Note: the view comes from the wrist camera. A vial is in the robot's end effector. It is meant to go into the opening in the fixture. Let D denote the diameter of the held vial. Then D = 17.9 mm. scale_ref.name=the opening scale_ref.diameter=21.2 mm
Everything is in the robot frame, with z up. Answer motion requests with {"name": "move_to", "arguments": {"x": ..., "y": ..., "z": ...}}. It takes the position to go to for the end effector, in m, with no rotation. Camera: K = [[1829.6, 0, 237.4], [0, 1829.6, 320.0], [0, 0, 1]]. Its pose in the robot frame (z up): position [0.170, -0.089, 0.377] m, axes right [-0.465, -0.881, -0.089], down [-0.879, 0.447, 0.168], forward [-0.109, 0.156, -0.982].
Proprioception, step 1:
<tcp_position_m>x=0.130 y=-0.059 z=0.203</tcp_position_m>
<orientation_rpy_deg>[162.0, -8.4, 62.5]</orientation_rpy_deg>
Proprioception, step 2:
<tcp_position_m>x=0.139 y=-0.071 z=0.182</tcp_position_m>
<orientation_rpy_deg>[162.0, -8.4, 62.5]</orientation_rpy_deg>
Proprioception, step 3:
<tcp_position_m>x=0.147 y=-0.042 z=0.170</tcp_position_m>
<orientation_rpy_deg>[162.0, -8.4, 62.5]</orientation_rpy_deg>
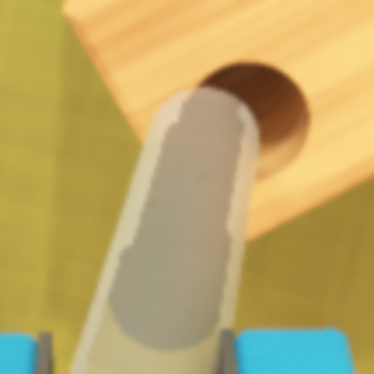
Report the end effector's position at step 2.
x=0.139 y=-0.071 z=0.182
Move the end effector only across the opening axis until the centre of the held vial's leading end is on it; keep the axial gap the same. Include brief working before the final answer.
Now at x=0.147 y=-0.042 z=0.170
Move by x=-0.003 y=-0.007 z=-0.001
x: 0.147 - 0.003 = 0.144
y: -0.042 - 0.007 = -0.049
z: 0.170 - 0.001 = 0.169
So: {"name": "move_to", "arguments": {"x": 0.144, "y": -0.049, "z": 0.169}}
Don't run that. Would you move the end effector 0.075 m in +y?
{"name": "move_to", "arguments": {"x": 0.147, "y": 0.033, "z": 0.170}}
